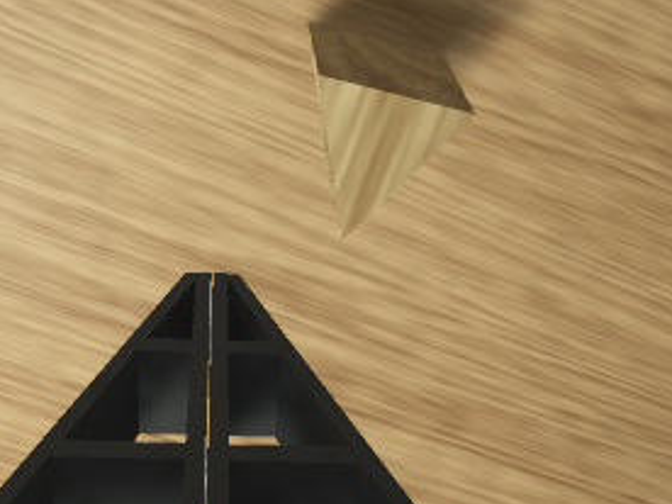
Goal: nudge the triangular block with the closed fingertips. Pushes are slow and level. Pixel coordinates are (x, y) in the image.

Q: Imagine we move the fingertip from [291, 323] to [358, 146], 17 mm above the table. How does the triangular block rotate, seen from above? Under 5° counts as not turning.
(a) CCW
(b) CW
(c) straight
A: c
